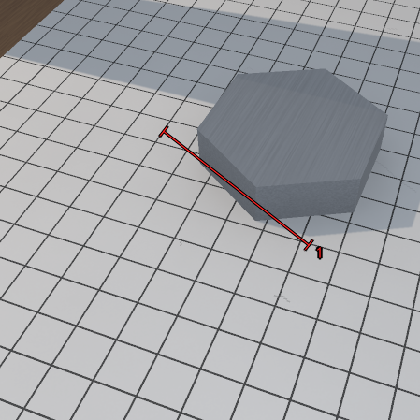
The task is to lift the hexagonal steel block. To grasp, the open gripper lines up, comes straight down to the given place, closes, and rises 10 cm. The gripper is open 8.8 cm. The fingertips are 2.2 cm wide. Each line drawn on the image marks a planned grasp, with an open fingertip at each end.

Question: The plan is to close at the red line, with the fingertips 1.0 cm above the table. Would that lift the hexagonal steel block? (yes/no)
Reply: no
